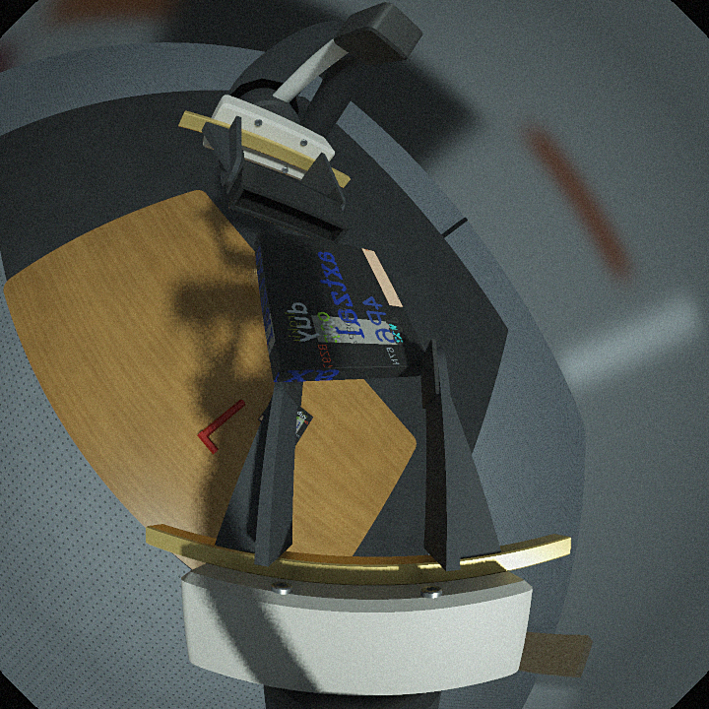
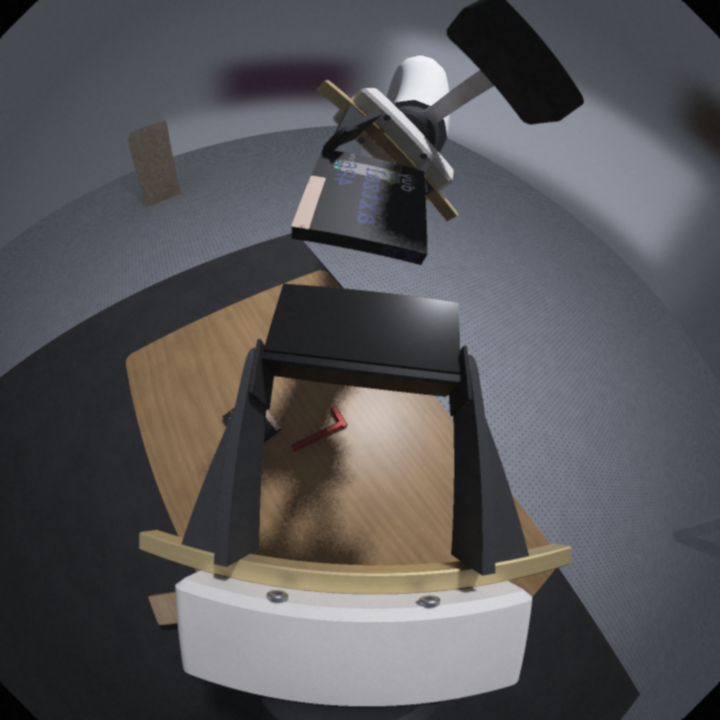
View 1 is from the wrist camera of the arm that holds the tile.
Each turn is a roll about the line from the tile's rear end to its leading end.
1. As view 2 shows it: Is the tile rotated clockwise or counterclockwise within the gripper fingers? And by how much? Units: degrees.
counterclockwise, 29°
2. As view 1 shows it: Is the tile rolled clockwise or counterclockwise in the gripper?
clockwise
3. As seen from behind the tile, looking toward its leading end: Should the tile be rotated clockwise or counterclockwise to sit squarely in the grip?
counterclockwise
